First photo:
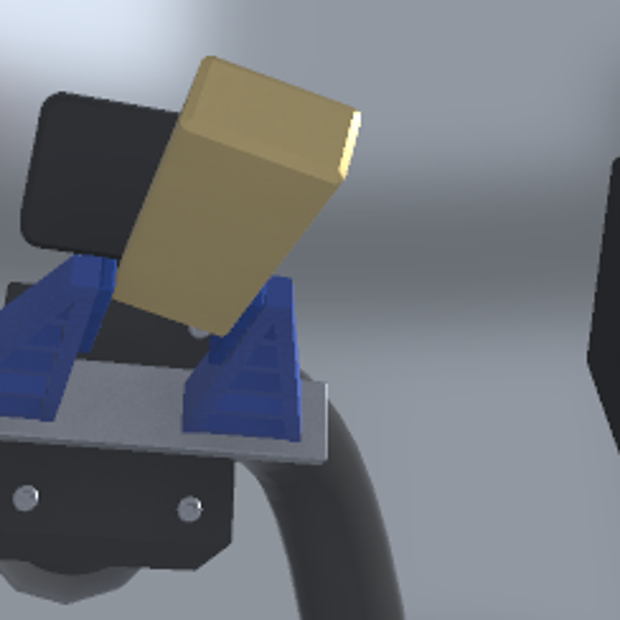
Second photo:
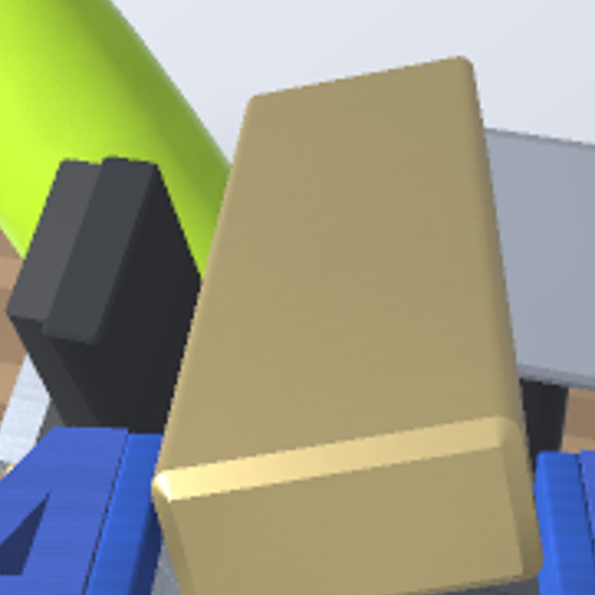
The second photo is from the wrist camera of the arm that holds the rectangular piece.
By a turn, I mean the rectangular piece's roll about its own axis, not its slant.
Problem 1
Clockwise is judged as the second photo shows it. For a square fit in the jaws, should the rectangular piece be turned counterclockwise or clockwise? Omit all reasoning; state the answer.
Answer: Clockwise
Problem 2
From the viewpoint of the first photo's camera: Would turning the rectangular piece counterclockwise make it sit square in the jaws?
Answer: Yes
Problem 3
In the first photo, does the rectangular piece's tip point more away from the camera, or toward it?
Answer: Toward
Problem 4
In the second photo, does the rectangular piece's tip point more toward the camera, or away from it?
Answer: Away
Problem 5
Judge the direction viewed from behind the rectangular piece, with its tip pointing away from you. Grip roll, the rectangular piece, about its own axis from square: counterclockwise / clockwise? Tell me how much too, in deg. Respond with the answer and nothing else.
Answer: 14° counterclockwise
